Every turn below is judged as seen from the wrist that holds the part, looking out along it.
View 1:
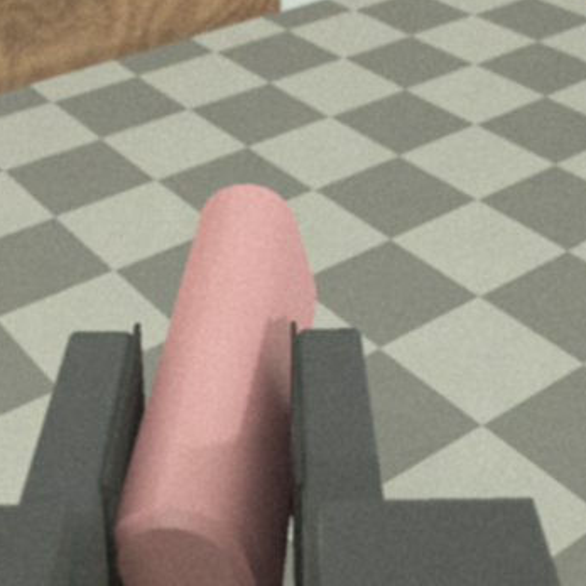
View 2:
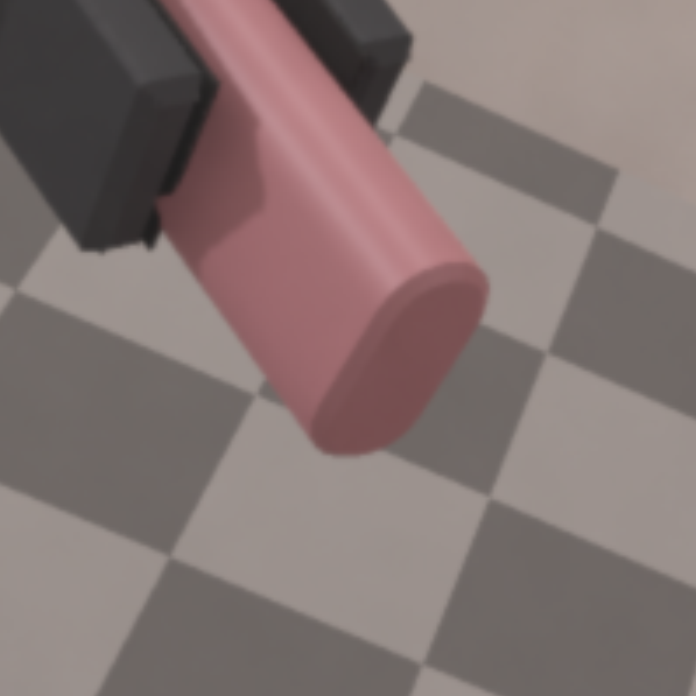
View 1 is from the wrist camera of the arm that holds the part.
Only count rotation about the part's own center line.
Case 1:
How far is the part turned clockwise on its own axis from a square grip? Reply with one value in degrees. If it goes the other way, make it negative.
-15
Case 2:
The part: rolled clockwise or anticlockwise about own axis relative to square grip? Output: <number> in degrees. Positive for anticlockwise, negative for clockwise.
15
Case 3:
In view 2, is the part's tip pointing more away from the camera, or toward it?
Toward
